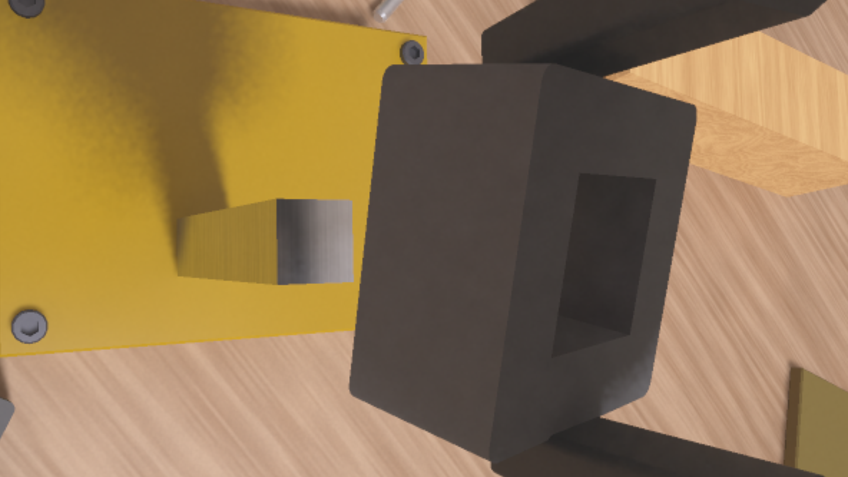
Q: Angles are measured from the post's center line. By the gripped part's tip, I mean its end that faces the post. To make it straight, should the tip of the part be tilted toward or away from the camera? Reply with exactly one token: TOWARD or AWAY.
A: AWAY

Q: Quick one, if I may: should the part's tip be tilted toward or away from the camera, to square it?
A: Away

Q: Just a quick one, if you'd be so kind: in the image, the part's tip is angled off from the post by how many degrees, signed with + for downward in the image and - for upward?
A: -12°
